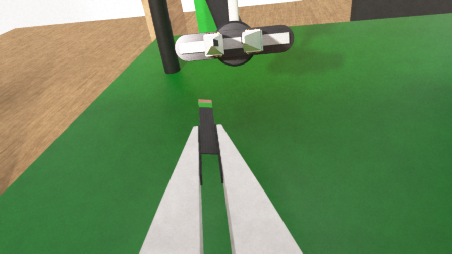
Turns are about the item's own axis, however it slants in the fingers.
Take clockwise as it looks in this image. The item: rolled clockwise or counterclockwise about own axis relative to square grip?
Clockwise
